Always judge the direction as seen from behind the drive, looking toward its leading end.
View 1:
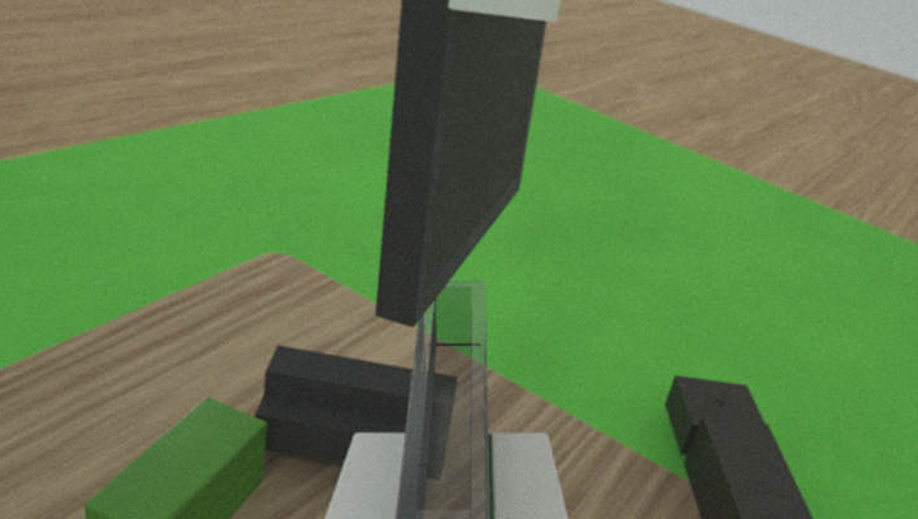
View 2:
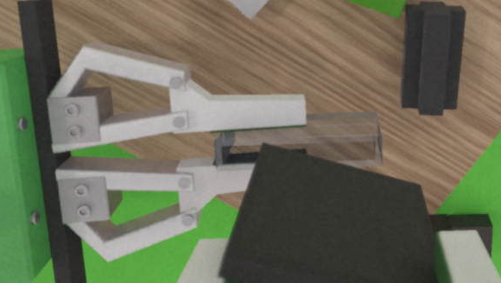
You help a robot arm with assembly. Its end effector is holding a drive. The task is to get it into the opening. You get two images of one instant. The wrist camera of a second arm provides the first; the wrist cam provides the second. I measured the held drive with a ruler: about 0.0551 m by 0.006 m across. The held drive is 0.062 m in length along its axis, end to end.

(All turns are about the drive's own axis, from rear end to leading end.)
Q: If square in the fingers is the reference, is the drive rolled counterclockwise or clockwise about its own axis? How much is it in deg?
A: 18° clockwise
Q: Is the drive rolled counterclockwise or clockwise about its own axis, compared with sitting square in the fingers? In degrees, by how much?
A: 18° clockwise
